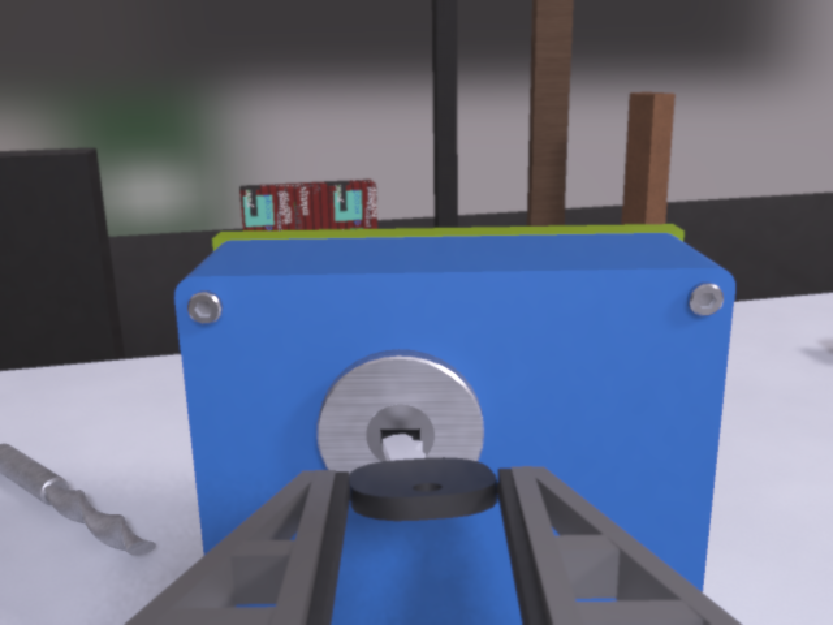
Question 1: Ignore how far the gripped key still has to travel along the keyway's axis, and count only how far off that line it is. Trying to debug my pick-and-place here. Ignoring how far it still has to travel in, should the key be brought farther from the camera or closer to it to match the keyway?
Farther
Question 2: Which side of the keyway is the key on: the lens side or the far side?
the lens side
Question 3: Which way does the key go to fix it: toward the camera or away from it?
Away from the camera, 0.9 mm.
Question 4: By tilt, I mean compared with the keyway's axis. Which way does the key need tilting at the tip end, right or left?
Right
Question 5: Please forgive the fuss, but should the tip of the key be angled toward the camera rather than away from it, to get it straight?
Yes
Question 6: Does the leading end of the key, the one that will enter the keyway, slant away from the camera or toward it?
away
